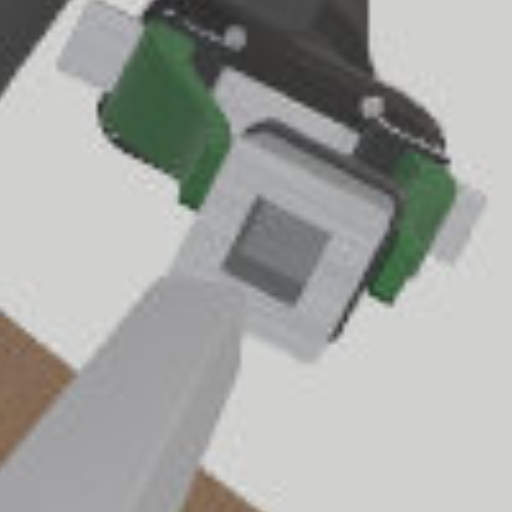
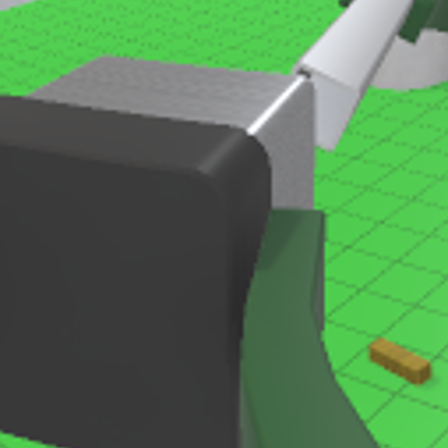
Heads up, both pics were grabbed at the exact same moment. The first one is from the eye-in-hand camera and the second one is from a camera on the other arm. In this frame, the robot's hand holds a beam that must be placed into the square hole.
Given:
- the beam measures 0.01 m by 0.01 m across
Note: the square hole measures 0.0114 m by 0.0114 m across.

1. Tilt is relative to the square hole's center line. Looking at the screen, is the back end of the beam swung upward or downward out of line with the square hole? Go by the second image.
downward

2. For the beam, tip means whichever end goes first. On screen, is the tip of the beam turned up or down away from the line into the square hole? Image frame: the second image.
up

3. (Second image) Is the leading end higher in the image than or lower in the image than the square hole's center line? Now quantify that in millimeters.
4 mm lower

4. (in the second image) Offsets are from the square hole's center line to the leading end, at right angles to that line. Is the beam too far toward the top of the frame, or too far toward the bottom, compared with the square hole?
Too far toward the bottom

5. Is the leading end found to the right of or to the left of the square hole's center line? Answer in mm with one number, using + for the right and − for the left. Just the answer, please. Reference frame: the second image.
2

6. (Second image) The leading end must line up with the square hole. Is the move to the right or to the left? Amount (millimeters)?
2 mm left

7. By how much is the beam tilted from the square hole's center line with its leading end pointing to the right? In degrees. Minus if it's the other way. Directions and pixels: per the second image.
3

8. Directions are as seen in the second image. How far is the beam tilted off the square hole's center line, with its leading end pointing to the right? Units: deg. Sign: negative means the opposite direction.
3

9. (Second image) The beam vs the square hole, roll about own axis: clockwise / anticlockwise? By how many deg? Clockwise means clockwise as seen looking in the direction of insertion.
23 degrees anticlockwise
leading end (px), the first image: [197, 325]
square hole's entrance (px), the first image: [275, 252]
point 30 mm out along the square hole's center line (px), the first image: [245, 284]
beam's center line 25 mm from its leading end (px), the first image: [161, 385]
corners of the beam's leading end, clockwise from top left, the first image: [154, 276], [245, 285], [239, 374], [149, 365]
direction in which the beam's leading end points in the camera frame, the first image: [0.00, 0.02, 1.00]
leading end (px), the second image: [314, 107]
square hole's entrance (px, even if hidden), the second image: [200, 177]
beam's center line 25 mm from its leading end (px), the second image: [342, 68]
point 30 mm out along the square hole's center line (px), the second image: [278, 98]
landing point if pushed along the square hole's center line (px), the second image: [219, 219]
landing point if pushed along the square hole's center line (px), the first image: [248, 272]
